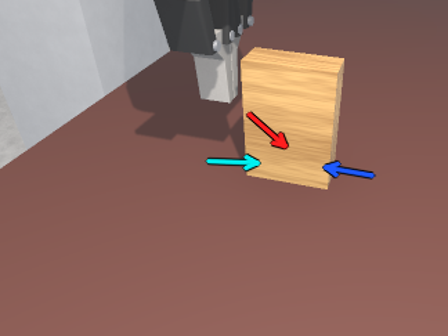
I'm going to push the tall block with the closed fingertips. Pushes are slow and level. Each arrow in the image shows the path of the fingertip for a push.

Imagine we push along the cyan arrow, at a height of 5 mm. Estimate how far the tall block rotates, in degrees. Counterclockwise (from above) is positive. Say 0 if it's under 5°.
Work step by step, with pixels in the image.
The push goes from [208, 161] to [257, 162].
In the image, it goes mostly right.
The center of mass is at [292, 120]. Projected to the push's height, it's at [291, 164].
The push's line passes through the center of mass.
Pushing right, through the center of mass, slides it with almost no turn.
Answer: 0
